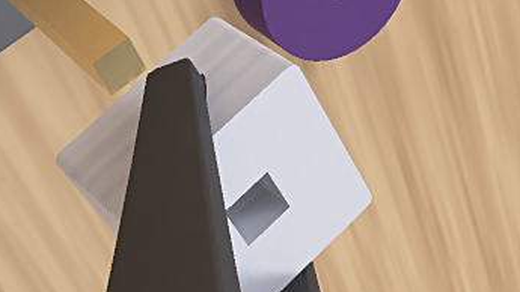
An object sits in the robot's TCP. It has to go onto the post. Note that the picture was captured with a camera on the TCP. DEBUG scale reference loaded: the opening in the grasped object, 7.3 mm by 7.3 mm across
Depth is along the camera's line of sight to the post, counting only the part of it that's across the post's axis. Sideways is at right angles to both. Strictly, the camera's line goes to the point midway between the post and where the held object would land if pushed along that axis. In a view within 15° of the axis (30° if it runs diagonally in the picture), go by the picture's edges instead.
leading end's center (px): (183, 152)
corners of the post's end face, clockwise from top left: (91, 63), (128, 37), (147, 69), (111, 95)
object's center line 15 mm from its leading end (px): (247, 201)
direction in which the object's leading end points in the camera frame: [-0.60, -0.40, 0.69]
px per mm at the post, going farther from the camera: 5.7
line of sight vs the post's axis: 37 degrees
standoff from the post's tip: 20 mm
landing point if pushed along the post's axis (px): (116, 91)
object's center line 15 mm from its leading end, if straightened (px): (242, 205)
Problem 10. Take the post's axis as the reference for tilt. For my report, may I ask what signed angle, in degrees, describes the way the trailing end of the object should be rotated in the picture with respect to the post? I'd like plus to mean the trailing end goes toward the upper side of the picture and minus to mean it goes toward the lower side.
-3°
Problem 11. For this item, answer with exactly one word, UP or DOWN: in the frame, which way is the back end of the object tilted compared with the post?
UP
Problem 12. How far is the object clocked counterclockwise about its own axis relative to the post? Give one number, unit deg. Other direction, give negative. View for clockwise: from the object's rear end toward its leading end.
4
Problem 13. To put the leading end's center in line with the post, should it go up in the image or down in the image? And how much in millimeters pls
up, 3 mm
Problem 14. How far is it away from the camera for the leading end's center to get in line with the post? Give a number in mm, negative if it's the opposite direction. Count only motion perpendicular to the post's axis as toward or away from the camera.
-2
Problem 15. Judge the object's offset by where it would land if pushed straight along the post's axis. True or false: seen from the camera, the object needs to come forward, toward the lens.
True
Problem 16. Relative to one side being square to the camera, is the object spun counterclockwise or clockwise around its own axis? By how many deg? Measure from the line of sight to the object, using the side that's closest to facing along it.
clockwise, 13 degrees
